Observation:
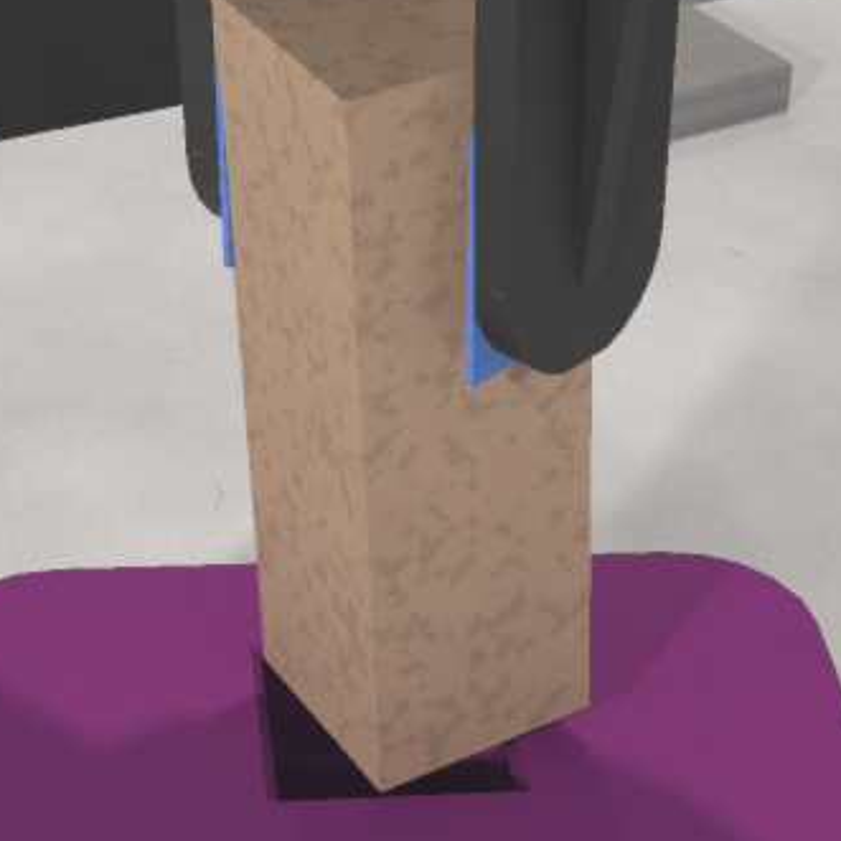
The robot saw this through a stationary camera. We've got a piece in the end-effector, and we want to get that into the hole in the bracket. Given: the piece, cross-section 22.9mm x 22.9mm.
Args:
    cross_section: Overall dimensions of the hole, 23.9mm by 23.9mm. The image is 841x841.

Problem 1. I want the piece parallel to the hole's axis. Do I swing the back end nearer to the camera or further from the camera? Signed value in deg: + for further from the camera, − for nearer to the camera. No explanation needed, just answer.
4
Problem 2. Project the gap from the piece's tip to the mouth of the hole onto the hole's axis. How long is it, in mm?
3.5 mm
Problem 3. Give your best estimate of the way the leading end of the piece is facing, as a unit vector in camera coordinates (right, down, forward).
[-0.02, 0.79, 0.61]
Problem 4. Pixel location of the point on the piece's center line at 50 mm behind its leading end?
(408, 237)
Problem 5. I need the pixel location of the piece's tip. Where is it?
(425, 682)
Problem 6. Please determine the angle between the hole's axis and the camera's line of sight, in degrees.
54°
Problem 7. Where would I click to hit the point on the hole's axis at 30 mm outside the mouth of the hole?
(403, 449)
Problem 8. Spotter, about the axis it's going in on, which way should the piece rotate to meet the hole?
Clockwise
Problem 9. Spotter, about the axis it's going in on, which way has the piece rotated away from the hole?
Counterclockwise
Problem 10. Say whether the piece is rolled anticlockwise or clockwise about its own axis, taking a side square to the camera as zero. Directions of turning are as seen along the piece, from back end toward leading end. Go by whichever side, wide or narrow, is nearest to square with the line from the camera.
Anticlockwise
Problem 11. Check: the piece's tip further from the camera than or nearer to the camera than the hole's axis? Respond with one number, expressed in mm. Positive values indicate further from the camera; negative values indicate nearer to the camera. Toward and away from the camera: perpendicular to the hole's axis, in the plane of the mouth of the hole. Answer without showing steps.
0.6
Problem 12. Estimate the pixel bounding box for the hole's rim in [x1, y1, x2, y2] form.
[260, 639, 531, 795]
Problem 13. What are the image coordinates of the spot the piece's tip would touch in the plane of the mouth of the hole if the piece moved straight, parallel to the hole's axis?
(424, 711)
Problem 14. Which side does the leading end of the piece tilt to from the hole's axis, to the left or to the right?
Right
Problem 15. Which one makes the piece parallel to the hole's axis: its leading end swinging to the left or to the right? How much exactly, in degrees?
Left, 4°
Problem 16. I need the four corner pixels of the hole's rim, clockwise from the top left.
(260, 647), (497, 639), (531, 784), (277, 795)
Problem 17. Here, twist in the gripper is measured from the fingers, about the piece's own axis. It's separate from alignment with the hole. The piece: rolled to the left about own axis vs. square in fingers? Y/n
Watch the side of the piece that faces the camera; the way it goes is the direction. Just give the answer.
Yes
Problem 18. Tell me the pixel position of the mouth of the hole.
(392, 713)
